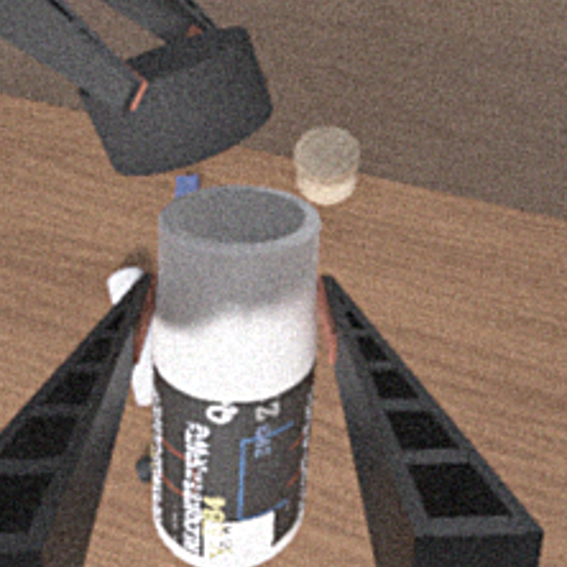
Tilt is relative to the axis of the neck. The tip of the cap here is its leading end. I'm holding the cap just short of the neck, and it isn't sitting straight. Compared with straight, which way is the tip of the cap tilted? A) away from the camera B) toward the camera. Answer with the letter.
A
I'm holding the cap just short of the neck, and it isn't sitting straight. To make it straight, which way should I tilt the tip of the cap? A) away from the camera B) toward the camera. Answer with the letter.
B
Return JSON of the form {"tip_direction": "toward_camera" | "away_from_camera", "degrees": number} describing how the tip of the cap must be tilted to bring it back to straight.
{"tip_direction": "toward_camera", "degrees": 4}
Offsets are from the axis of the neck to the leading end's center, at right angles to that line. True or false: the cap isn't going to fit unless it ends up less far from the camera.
True
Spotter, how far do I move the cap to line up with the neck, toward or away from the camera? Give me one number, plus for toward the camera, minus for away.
+13 mm
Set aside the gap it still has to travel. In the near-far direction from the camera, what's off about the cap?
It's too far from the camera.
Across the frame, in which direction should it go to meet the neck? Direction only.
right
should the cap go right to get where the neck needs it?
yes
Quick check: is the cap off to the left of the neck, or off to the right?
It's off to the left.
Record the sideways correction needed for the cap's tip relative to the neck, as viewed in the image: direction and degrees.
Left, 21°
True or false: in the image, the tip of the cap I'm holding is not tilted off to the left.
True
